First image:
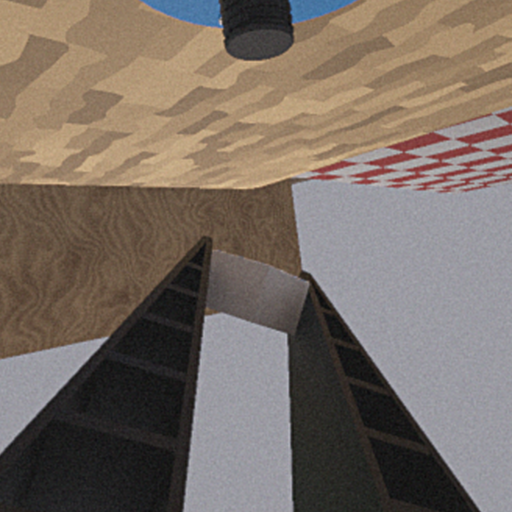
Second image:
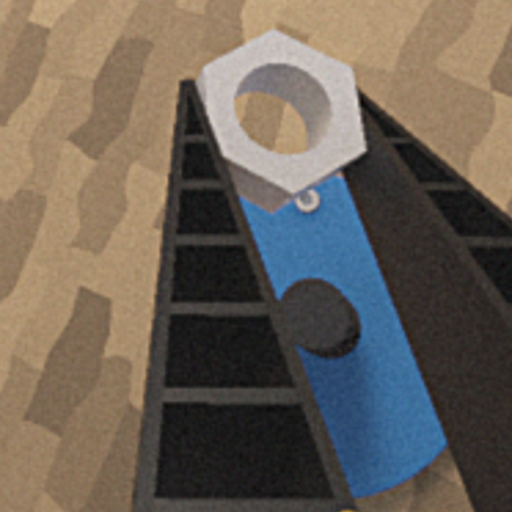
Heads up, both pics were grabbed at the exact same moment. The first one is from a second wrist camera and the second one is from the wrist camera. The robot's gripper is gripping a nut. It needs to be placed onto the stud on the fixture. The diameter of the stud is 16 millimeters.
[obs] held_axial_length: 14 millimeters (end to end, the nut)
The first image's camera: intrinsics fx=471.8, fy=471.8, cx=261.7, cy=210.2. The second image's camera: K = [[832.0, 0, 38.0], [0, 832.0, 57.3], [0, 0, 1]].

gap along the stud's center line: 47.5 mm
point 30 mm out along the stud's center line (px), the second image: (290, 295)
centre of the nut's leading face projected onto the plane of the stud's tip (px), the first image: (235, 92)
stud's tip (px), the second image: (313, 313)
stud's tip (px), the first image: (260, 46)
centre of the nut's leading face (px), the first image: (256, 266)
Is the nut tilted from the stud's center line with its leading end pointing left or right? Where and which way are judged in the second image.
left
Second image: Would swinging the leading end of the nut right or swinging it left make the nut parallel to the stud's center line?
right
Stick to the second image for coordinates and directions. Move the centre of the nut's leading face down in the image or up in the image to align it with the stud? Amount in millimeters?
down, 26.4 mm
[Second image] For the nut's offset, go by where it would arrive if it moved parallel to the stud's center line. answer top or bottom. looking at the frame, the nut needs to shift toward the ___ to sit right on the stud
bottom
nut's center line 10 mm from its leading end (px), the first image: (244, 303)
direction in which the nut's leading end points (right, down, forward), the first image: [0.31, -0.93, 0.20]
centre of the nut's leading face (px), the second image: (262, 134)
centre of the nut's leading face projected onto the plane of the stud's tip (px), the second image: (301, 194)
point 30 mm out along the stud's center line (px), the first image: (276, 180)
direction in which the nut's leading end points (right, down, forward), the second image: [-0.02, 0.41, 0.91]
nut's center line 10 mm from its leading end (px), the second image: (277, 115)
